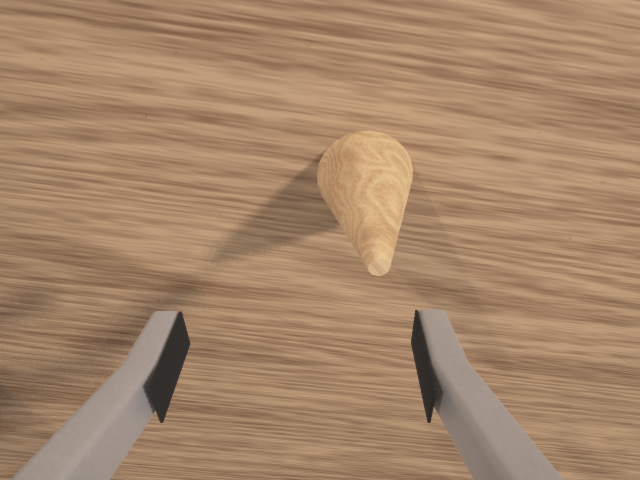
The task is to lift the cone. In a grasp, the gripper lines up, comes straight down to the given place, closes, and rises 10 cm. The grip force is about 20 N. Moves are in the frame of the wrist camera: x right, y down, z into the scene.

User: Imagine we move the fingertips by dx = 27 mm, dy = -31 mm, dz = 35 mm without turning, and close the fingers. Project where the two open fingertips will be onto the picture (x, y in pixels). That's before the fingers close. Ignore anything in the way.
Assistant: (285, 227) and (464, 225)

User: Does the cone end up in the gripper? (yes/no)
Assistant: yes
